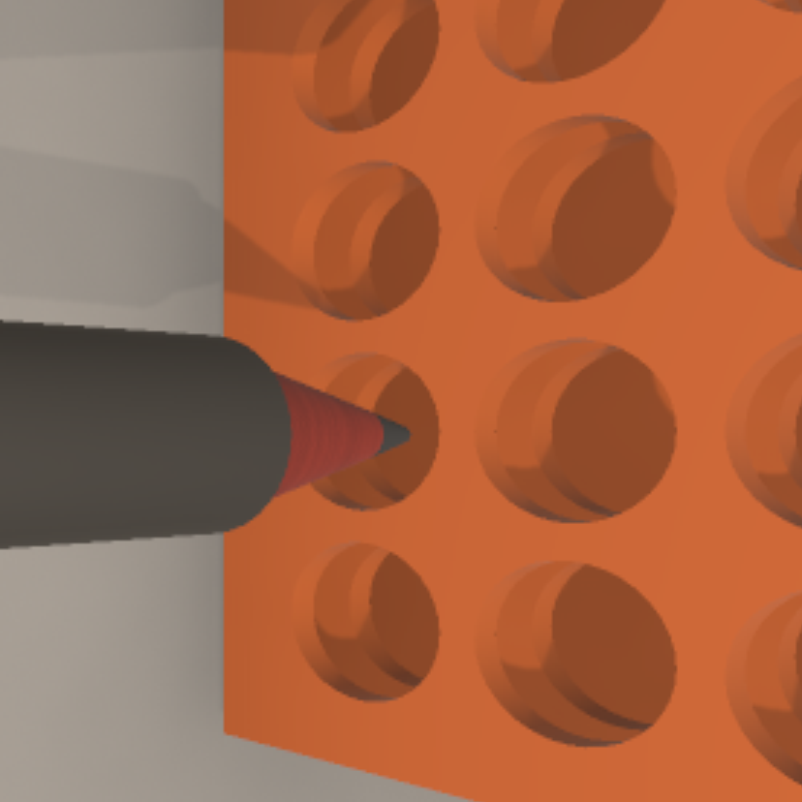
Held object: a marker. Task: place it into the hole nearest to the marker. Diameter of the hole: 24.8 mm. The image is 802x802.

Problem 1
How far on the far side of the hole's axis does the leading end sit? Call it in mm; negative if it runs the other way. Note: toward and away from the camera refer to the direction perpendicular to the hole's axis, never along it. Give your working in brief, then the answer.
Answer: Leading end at x=402, y=434, hole at x=568, y=431
Gap along the axis ≈ 44.7 mm
Pushed straight in, it lands at x=596, y=434
Its miss has a component of 28.0 px towards the camera
Scale that way ≈ 8.27 px/mm
Offset = 28.0 / 8.27 = 3.4 mm
=> -3.4

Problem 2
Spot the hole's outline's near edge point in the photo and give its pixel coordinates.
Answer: x=676, y=431

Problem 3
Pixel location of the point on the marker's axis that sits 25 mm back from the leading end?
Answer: x=257, y=434

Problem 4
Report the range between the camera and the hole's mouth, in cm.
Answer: 18.1 cm

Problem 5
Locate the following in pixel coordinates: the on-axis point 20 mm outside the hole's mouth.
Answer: x=489, y=430
